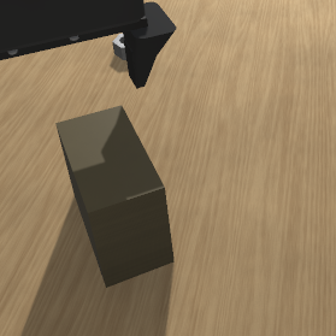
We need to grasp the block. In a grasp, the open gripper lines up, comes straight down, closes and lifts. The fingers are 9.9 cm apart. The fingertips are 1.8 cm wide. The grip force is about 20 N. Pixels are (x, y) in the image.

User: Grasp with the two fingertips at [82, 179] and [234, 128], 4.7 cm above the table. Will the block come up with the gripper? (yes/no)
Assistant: no
